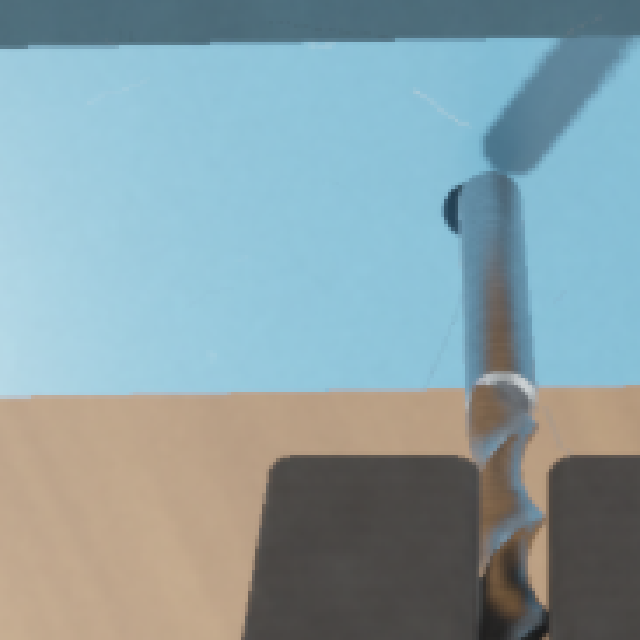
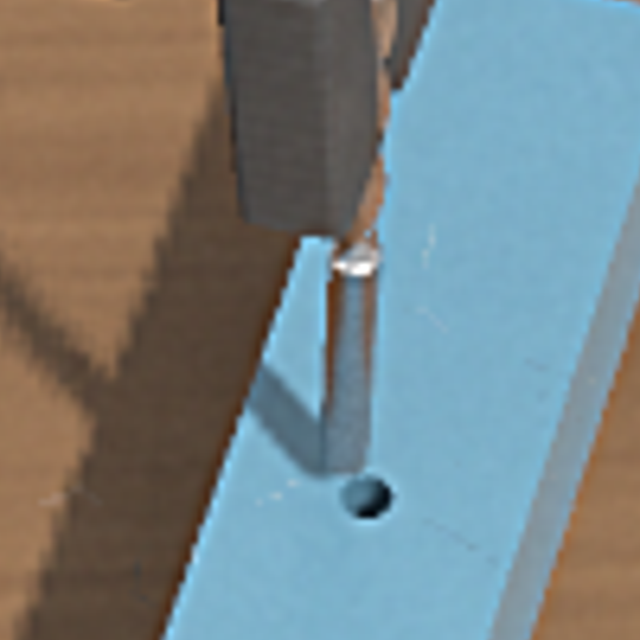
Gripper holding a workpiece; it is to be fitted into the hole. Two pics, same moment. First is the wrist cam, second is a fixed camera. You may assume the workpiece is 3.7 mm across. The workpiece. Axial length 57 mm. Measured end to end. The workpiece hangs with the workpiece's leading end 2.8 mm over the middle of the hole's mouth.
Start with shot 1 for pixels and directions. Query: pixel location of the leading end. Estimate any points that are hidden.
(490, 198)
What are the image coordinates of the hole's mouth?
(475, 210)
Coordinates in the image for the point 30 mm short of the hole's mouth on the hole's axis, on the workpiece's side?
(468, 458)
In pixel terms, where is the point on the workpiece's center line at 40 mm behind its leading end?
(509, 552)
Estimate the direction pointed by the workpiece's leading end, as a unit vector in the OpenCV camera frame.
[-0.03, -0.50, 0.86]
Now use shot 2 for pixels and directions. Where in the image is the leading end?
(343, 459)
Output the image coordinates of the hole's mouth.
(366, 497)
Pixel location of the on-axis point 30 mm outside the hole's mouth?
(376, 260)
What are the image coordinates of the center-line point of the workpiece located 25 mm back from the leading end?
(355, 253)
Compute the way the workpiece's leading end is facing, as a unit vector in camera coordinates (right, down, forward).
[-0.03, 0.53, 0.85]
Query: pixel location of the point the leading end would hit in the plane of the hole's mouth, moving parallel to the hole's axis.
(342, 480)
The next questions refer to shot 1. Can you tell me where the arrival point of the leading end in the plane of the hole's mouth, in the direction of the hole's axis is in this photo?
(490, 178)
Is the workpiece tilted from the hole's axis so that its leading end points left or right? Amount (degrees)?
Left, 2°
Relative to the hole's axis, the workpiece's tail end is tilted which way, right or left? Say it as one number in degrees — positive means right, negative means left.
+2
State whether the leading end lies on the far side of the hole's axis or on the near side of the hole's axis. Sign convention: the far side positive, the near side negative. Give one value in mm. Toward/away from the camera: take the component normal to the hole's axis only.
-2
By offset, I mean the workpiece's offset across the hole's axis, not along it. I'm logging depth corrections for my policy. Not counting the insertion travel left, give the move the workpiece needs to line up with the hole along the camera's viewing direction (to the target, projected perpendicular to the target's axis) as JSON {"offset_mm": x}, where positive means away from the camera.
{"offset_mm": 2}
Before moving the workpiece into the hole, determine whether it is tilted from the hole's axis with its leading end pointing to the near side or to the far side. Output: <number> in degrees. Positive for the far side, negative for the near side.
0
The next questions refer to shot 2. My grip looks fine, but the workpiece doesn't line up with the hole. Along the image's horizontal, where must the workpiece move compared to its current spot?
To the right of it.
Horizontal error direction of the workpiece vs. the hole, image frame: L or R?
L
